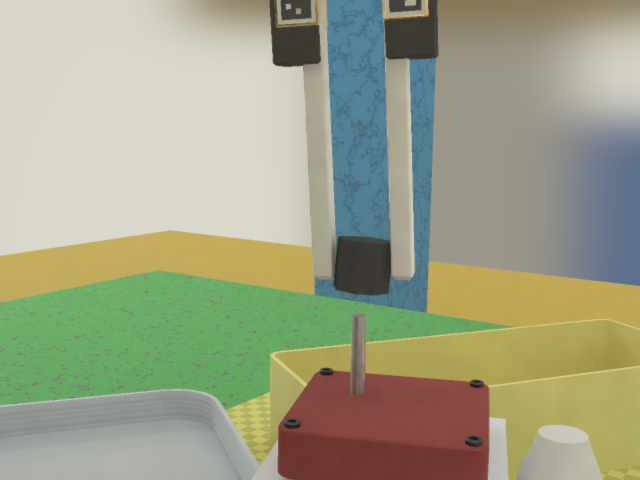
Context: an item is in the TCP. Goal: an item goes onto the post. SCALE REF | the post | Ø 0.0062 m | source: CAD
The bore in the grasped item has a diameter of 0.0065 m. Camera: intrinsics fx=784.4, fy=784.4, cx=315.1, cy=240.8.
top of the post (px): (359, 315)
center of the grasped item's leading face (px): (360, 289)
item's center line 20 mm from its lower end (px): (365, 242)
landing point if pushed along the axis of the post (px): (360, 313)

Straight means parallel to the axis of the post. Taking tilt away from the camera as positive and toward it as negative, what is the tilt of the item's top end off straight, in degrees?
+2.3°

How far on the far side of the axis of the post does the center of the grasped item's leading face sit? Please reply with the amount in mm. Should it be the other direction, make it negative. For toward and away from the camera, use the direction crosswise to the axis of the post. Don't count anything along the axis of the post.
+2.5

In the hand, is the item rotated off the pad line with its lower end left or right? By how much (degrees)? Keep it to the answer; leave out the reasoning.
left, 7.1°

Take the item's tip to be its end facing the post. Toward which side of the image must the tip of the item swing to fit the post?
Right
